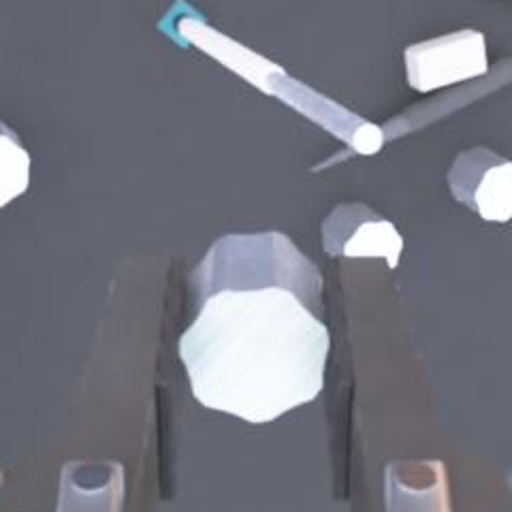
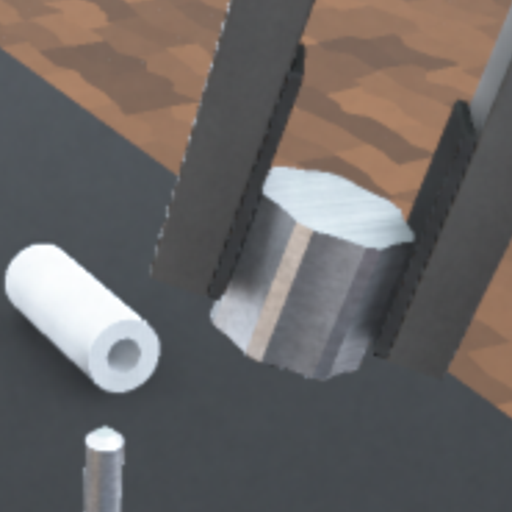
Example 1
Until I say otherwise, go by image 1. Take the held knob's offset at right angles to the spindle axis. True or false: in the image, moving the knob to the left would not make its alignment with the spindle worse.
False

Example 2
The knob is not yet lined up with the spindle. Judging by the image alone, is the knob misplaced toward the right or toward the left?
Toward the left

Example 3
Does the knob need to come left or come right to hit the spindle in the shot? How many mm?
Right, 22.2 mm

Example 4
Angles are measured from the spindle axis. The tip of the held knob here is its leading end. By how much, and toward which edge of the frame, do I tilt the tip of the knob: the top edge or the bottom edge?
5° toward the bottom edge

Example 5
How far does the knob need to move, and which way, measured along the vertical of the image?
23.7 mm toward the top

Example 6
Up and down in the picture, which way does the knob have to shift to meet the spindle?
Up

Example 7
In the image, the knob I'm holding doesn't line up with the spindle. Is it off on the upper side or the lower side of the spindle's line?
lower

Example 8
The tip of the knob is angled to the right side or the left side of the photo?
It is angled to the right side.

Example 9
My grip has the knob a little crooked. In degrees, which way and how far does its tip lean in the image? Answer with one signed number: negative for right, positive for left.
-15°

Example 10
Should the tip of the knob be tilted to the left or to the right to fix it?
The tip should be tilted to the left.
